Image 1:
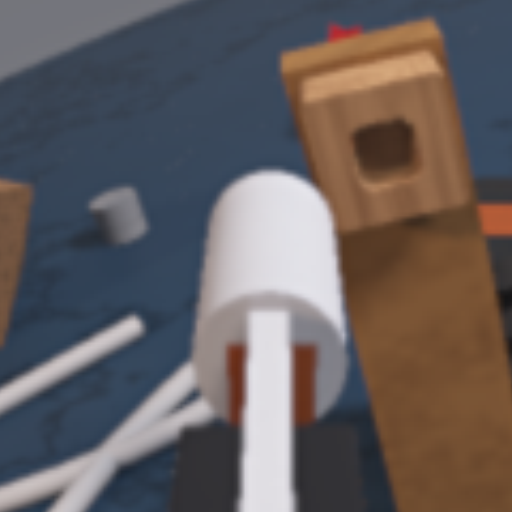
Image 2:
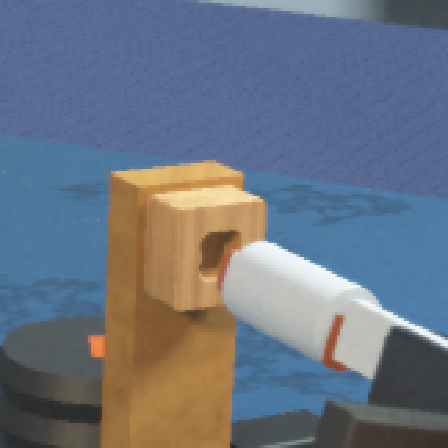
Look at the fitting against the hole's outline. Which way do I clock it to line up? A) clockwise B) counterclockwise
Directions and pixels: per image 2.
B

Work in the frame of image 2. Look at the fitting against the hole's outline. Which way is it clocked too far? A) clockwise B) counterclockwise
A

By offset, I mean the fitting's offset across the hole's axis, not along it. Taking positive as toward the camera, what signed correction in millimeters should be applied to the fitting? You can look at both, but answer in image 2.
-13.8 mm
